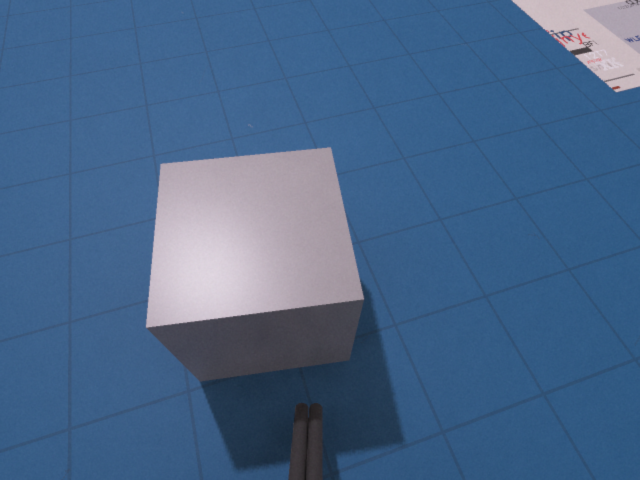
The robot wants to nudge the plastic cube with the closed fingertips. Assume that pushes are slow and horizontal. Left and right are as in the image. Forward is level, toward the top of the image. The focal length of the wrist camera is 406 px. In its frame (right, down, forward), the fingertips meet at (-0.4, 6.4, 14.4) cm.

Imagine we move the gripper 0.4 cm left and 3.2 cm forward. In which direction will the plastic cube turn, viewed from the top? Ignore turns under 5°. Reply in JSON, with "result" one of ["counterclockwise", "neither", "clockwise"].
{"result": "counterclockwise"}

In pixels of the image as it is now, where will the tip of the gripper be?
(299, 333)

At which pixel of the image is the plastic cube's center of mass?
(262, 269)

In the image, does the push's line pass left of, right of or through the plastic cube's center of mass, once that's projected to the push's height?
Right of it
